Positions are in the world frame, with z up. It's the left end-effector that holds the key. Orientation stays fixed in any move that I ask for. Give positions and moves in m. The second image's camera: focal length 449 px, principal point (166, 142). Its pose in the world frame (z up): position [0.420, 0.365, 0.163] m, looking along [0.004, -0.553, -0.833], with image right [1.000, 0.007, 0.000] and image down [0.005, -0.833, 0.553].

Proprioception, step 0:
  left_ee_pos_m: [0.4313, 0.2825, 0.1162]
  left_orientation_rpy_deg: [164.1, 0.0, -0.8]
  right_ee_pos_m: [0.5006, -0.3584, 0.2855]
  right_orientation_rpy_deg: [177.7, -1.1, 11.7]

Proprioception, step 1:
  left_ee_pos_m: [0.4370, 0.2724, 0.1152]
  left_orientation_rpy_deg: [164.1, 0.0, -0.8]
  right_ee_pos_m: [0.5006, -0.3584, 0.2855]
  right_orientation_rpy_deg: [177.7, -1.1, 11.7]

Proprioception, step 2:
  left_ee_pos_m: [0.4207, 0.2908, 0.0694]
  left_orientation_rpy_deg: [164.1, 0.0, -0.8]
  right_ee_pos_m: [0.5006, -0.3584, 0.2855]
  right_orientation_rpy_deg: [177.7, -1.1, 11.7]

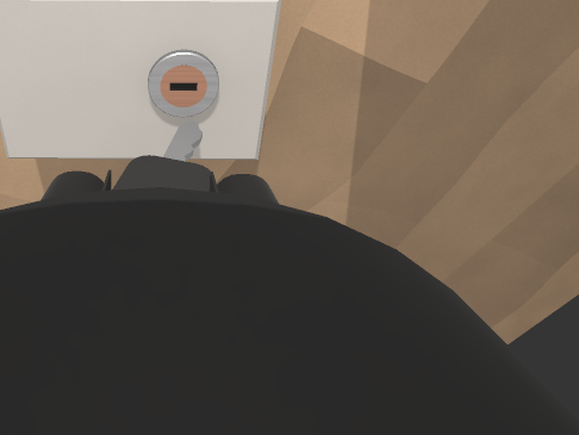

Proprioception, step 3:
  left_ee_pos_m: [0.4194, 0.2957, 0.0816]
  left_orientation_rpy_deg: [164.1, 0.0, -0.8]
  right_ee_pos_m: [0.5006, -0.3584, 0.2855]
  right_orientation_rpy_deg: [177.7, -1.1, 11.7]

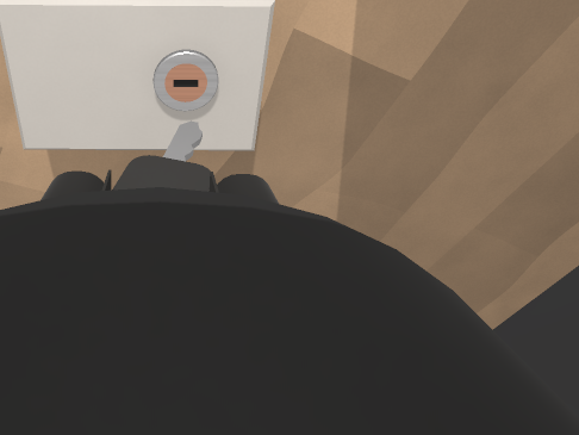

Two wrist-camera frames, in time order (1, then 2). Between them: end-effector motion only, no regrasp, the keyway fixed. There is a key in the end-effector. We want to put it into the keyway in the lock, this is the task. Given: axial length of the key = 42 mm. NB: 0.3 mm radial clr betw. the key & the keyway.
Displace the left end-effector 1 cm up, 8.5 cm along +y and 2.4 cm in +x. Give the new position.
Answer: [0.4434, 0.3807, 0.0916]

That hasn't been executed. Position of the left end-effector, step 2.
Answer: [0.4207, 0.2908, 0.0694]

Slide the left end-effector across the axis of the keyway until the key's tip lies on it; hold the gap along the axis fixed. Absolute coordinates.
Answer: [0.4172, 0.3024, 0.0816]
